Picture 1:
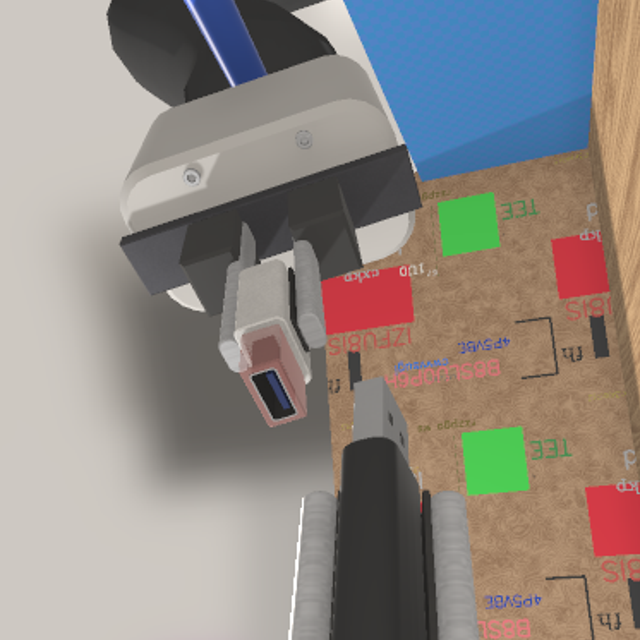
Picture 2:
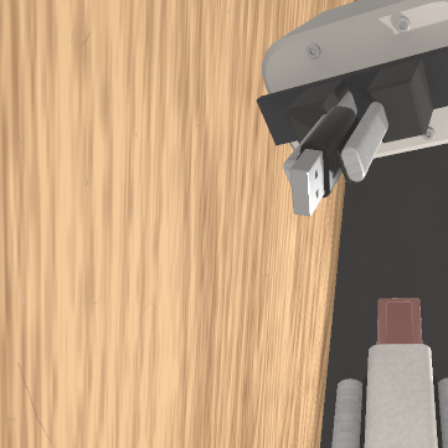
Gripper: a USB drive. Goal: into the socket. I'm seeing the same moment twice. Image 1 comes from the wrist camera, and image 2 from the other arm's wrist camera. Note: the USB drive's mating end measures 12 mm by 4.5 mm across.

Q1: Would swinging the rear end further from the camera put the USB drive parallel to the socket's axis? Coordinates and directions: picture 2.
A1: no
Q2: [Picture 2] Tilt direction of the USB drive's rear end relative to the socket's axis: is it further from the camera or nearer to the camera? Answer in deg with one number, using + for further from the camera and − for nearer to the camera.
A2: 5
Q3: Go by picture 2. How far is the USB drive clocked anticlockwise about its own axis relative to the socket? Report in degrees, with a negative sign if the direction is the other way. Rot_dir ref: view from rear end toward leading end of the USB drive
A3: 4
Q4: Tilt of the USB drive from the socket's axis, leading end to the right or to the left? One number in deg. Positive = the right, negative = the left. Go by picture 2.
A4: -10
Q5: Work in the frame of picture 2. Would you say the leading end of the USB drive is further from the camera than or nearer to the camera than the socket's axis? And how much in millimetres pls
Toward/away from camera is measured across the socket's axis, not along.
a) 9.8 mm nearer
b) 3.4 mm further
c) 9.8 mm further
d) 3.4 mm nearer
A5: a
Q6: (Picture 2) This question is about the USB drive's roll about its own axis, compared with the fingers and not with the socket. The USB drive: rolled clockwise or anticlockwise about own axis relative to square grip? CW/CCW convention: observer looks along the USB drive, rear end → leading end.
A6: anticlockwise
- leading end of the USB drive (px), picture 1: x=382, y=403
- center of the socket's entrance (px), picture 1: x=274, y=395
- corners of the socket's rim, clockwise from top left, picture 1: x=250, y=376, x=274, y=368, x=296, y=413, x=274, y=420
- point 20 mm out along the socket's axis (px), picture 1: x=274, y=465
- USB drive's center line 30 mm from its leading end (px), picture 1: x=381, y=588
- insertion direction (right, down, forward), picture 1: [-0.14, -0.62, 0.77]
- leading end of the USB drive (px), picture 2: x=300, y=193
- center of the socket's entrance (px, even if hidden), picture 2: x=399, y=322
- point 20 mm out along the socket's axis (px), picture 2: x=398, y=260
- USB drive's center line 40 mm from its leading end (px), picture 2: x=342, y=131
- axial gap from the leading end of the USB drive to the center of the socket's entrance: 28.7 mm
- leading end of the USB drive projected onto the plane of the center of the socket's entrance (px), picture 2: x=280, y=278
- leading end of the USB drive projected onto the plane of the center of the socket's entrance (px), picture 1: x=362, y=306
